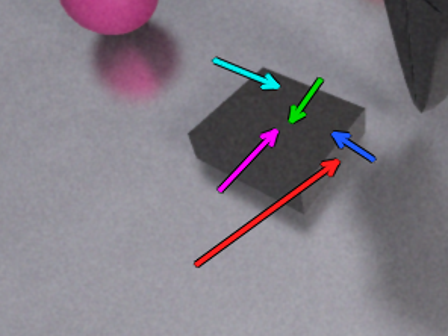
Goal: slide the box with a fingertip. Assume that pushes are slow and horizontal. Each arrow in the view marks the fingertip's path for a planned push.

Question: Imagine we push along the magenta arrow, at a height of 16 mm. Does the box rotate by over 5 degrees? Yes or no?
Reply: No
